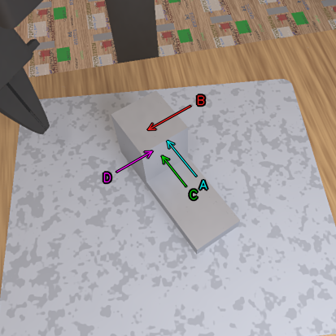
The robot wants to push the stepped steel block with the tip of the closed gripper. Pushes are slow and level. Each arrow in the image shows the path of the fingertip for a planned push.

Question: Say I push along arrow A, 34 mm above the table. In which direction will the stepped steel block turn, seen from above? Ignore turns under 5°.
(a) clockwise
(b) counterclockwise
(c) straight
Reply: b
